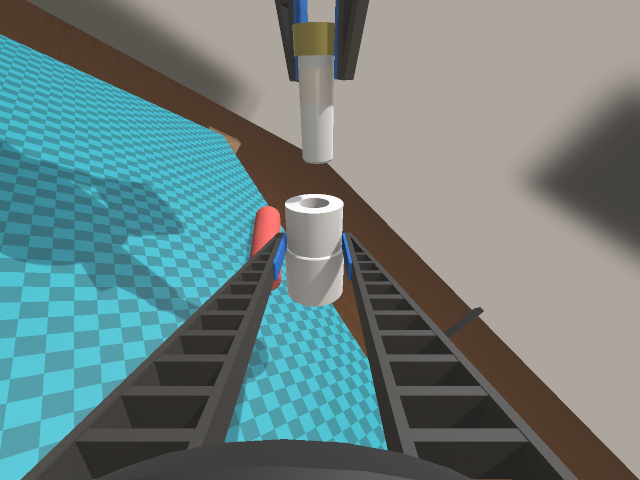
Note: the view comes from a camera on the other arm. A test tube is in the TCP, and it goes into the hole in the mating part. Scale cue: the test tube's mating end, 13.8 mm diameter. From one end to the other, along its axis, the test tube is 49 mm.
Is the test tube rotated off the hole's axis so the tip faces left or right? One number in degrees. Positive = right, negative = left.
1

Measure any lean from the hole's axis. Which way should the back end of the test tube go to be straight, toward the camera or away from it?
Away from the camera, by 5°.

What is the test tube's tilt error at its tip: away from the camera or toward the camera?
The tip is off by 5° away from the camera.

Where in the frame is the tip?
(317, 159)

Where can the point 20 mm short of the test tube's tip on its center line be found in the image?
(316, 111)

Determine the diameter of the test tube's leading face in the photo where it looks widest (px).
27

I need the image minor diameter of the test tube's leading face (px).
8

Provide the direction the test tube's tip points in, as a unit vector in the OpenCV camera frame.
[0.02, 0.84, 0.54]

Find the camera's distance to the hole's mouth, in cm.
13.2 cm

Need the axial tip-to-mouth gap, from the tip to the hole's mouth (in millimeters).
19.6

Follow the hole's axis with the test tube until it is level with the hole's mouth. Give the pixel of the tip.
(318, 200)

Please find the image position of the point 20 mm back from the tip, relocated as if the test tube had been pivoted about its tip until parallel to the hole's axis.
(317, 111)
